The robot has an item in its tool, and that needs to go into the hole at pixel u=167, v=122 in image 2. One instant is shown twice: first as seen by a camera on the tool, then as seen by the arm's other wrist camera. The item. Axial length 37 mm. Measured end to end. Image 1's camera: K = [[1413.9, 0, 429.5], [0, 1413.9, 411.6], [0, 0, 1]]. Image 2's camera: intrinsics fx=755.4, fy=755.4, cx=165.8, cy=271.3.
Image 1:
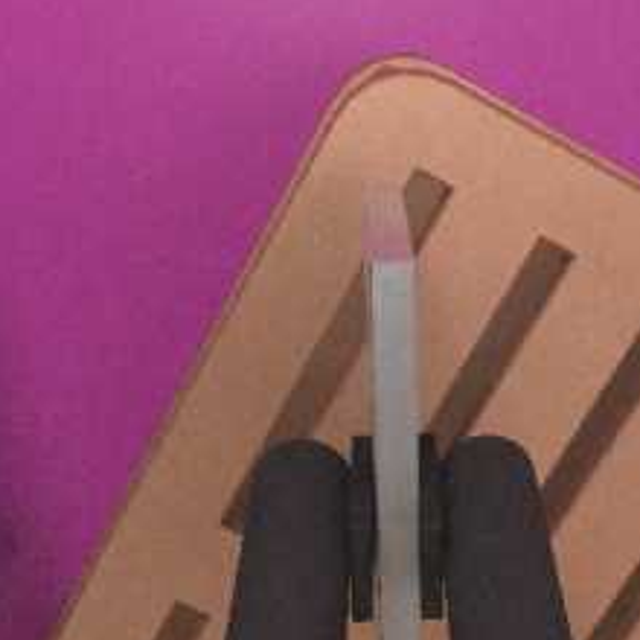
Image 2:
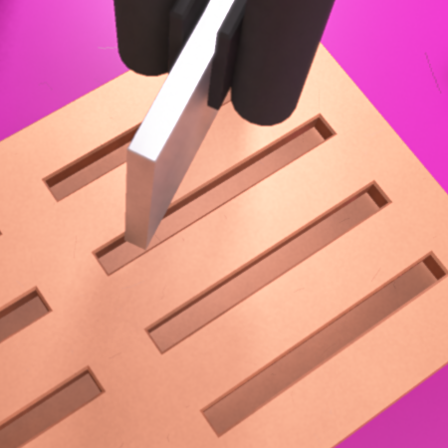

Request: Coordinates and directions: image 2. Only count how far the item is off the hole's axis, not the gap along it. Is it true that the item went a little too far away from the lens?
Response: No
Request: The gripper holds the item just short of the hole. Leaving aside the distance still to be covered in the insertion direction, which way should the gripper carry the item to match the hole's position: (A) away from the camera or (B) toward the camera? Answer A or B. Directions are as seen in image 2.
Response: A
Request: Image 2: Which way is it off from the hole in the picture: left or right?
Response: Right
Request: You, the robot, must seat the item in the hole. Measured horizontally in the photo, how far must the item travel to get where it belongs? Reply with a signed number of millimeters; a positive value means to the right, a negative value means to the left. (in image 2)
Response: -6.3 mm
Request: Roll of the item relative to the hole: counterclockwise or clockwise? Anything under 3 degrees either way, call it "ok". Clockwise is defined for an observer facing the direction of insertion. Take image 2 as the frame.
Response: counterclockwise
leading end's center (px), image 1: (386, 396)
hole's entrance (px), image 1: (330, 365)
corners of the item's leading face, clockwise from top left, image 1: (362, 182), (399, 181), (407, 587), (374, 588)
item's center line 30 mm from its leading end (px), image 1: (395, 491)
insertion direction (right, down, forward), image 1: [-0.06, -0.36, 0.93]
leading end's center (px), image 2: (197, 127)
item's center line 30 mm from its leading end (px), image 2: (216, 36)
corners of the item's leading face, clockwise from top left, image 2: (244, 17), (263, 26), (145, 250), (124, 240)
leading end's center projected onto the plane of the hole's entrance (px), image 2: (194, 144)
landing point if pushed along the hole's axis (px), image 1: (384, 377)
